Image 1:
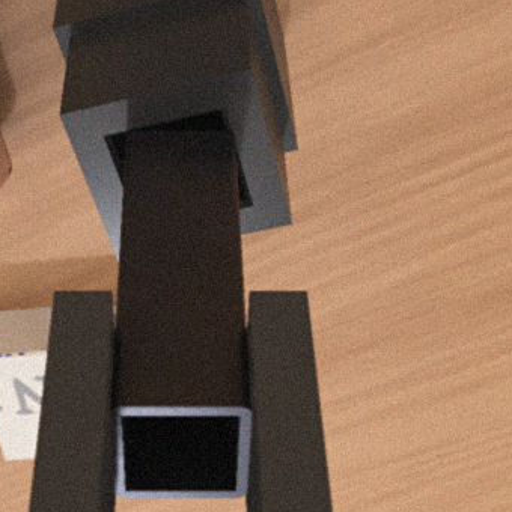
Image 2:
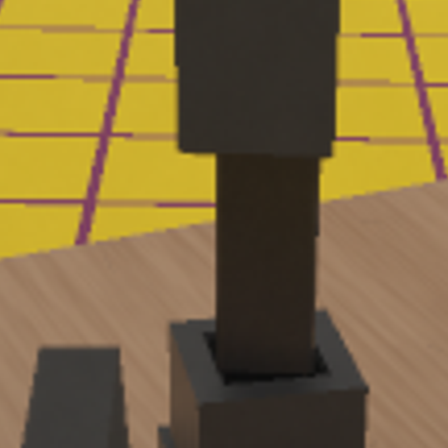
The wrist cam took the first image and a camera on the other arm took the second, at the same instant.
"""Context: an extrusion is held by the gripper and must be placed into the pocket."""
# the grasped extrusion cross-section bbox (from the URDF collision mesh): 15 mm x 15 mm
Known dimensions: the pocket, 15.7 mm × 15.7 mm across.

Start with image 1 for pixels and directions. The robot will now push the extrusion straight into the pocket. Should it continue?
Not yet. Turn the extrusion 15.4 degrees anticlockwise, as seen from its rear end. Then guide it straight in.
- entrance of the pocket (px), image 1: (180,171)
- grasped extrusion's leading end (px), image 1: (180,176)
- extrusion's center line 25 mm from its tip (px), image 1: (180,293)
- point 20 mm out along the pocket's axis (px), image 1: (180,263)
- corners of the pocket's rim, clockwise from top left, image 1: (110,139), (220,113), (247,203), (142,226)
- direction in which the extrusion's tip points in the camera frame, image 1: [0.00, -0.69, 0.72]
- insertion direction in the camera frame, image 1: [0.00, -0.69, 0.72]
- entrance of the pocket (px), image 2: (265,353)
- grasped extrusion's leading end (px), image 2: (266,349)
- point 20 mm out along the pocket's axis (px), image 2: (267,238)
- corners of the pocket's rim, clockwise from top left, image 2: (207,334), (301,326), (325,372), (226,382)
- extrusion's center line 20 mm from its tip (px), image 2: (268,234)
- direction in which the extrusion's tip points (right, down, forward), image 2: [-0.03, 0.85, 0.52]
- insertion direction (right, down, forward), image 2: [-0.03, 0.85, 0.52]
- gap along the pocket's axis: 1 mm
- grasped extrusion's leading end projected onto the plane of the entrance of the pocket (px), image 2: (266,353)
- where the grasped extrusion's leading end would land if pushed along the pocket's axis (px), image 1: (180,173)
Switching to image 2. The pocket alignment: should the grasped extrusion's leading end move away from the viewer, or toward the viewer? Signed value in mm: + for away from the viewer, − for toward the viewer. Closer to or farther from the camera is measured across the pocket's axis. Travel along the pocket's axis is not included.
0
